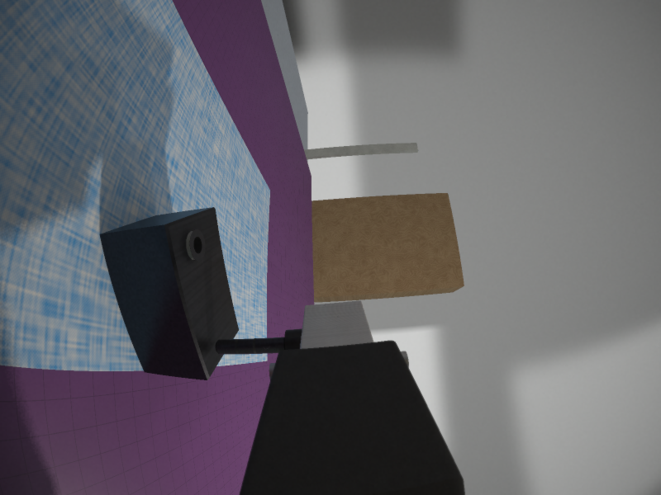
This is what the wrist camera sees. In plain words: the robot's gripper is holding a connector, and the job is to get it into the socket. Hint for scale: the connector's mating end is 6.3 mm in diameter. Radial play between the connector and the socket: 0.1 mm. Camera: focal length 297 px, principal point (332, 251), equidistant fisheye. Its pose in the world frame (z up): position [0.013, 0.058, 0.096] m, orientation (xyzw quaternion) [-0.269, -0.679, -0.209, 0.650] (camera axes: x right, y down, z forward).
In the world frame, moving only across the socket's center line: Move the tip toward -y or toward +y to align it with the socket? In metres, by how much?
-y, 0.037 m
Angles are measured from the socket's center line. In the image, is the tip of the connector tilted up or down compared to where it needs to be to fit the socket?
down
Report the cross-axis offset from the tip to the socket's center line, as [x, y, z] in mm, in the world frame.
[-21.3, -37.1, 0.0]
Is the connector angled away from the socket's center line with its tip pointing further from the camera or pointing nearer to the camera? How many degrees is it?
Nearer, 4°
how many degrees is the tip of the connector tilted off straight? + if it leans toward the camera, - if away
+4°
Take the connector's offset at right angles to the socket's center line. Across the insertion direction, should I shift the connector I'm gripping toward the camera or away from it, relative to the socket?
I should shift it toward the camera.
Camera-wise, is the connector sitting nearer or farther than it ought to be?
farther
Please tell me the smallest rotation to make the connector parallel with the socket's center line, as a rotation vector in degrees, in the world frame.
[2, 4, 0]
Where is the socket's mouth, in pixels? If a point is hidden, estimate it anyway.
(197, 245)
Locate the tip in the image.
(217, 347)
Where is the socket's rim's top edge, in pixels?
(198, 236)
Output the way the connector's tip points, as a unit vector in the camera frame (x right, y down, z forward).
[-1.00, 0.09, -0.01]
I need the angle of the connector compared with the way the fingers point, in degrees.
90°
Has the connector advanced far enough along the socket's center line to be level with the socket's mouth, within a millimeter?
Yes
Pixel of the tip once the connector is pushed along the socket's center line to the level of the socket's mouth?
(216, 347)
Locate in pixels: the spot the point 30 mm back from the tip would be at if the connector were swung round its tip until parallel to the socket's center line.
(286, 348)
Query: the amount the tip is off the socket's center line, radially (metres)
0.043 m
